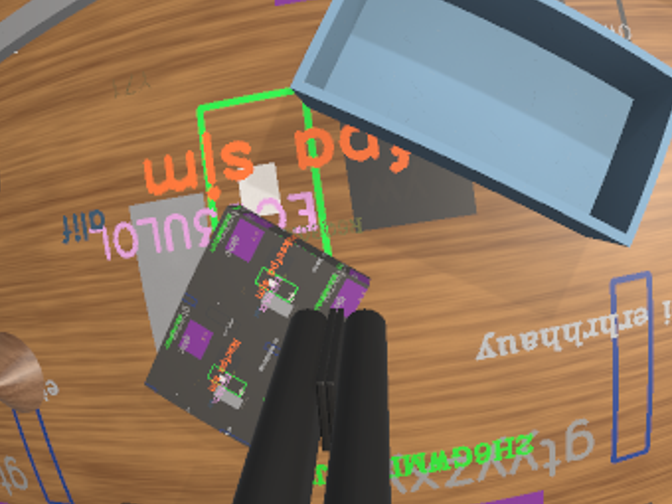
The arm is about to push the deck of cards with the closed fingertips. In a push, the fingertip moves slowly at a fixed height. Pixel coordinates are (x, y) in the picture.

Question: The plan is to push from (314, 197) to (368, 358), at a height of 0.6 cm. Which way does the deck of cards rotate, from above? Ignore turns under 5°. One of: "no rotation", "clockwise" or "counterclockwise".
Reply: clockwise
